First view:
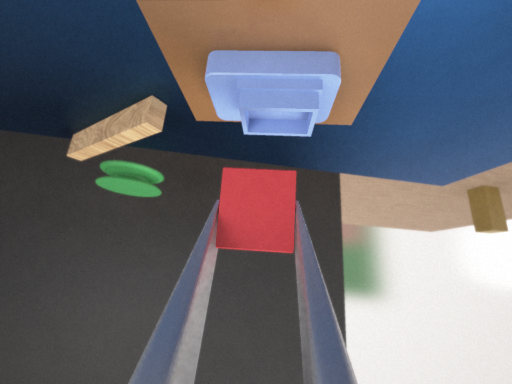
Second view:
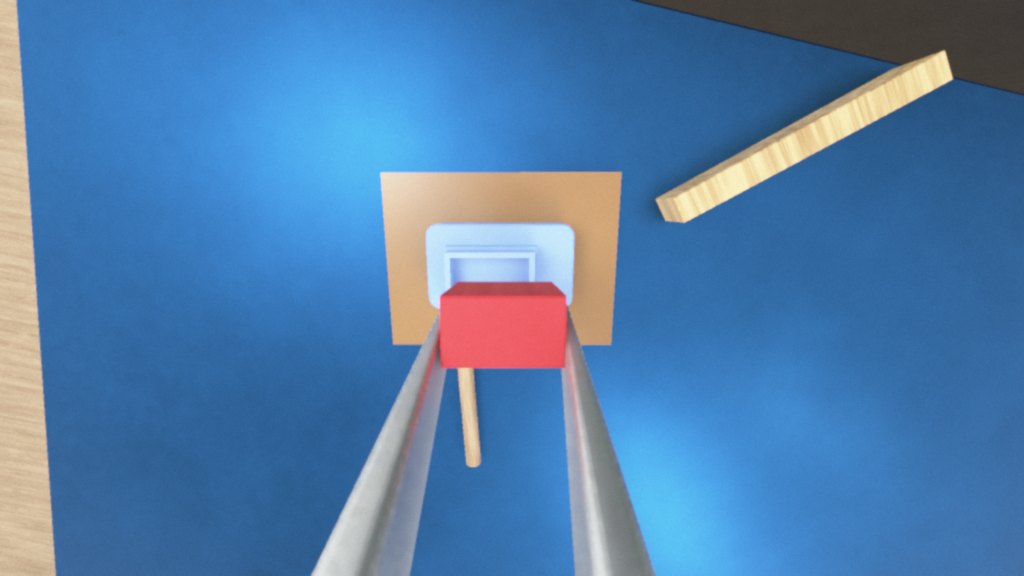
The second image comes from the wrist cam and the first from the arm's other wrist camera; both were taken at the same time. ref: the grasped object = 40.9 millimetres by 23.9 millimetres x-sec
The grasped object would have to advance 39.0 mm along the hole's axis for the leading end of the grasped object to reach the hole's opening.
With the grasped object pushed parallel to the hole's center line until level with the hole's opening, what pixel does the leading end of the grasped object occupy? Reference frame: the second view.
[506, 289]
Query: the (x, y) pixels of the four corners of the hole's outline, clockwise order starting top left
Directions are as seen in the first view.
[244, 110], [313, 112], [307, 134], [247, 132]
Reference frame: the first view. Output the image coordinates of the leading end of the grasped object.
[260, 174]
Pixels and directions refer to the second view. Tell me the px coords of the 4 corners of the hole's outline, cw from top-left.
[449, 258], [529, 258], [528, 304], [451, 304]
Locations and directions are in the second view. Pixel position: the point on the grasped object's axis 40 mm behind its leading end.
[503, 329]
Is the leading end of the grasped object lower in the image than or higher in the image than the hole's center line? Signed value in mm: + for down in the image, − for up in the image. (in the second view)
4.3
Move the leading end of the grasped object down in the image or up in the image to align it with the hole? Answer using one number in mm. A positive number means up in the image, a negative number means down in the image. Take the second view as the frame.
4.3
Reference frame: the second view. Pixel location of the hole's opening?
[489, 281]
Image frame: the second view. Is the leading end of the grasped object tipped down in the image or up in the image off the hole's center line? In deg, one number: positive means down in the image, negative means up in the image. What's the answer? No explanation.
5
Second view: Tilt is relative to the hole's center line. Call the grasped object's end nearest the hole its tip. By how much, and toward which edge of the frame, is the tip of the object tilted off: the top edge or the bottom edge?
5° toward the bottom edge
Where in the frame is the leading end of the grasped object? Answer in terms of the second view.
[505, 308]
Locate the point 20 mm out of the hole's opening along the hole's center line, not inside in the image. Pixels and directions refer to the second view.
[487, 289]
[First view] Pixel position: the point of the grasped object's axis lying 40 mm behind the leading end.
[256, 241]
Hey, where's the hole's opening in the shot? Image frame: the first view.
[277, 123]
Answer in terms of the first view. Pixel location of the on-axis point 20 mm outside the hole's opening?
[276, 150]
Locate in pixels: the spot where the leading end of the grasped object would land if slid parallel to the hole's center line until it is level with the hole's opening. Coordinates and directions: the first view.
[264, 118]
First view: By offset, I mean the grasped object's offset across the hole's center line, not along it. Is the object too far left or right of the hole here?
left
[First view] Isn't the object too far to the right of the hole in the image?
No
